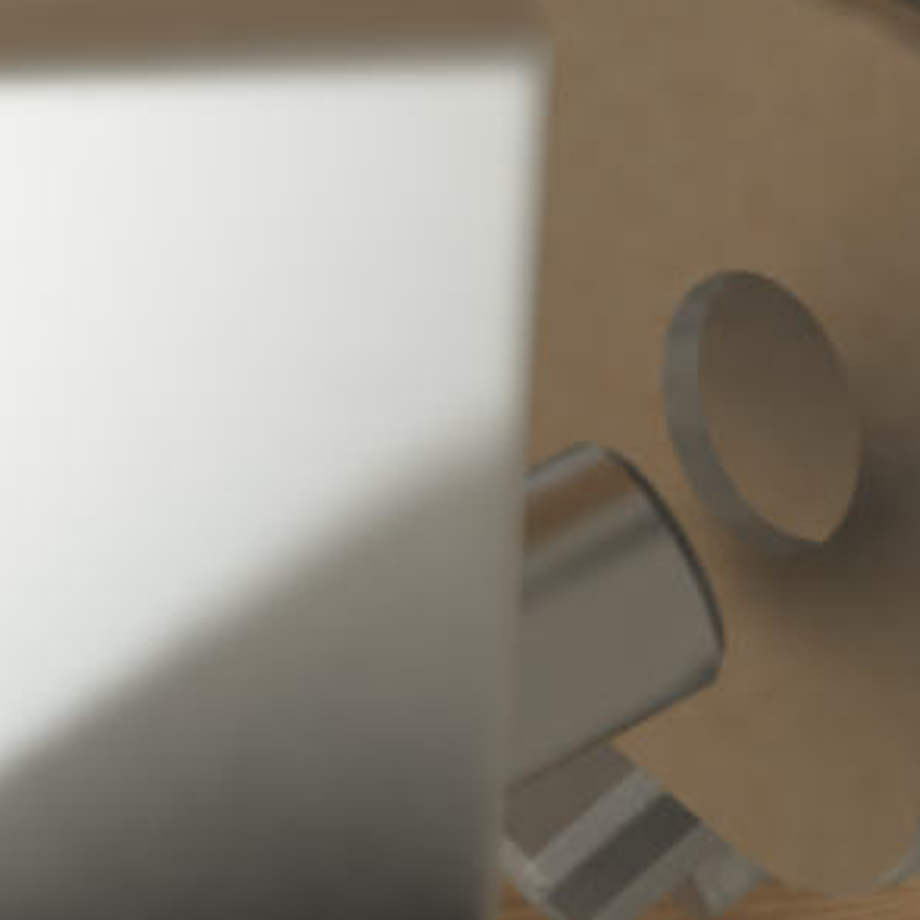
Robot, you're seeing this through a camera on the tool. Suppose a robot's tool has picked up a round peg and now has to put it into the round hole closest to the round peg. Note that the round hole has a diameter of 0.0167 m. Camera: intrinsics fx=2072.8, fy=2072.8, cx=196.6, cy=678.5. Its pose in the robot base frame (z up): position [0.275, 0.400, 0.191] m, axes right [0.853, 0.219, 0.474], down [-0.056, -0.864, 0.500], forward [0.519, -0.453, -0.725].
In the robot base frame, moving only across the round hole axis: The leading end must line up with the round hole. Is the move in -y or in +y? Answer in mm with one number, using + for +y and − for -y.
6.9

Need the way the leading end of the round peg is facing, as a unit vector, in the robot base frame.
[0.80, 0.58, 0.14]

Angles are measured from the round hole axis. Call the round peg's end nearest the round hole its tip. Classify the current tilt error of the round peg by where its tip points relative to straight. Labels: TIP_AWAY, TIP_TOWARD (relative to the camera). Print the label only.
TIP_TOWARD

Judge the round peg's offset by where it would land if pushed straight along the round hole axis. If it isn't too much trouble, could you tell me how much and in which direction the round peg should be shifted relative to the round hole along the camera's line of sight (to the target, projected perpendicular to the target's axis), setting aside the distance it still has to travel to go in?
4.2 mm toward the camera

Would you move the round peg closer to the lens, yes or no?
Yes

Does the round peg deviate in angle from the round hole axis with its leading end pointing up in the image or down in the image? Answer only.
up

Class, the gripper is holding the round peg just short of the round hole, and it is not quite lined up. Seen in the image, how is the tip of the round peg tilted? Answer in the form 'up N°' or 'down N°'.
up 10°

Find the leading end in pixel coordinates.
x=658, y=555

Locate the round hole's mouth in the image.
x=754, y=414

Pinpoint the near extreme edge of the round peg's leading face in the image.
x=696, y=553

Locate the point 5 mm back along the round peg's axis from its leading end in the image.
x=583, y=596

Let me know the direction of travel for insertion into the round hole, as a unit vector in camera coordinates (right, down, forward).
[0.88, -0.30, 0.37]

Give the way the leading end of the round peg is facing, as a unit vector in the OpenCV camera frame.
[0.88, -0.47, 0.05]

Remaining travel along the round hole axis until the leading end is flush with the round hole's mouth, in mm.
6.3 mm

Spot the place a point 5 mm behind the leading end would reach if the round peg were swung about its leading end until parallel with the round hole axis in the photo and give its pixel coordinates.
x=588, y=580

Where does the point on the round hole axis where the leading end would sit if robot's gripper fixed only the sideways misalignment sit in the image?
x=666, y=443

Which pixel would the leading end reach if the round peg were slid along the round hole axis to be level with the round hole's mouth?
x=743, y=525
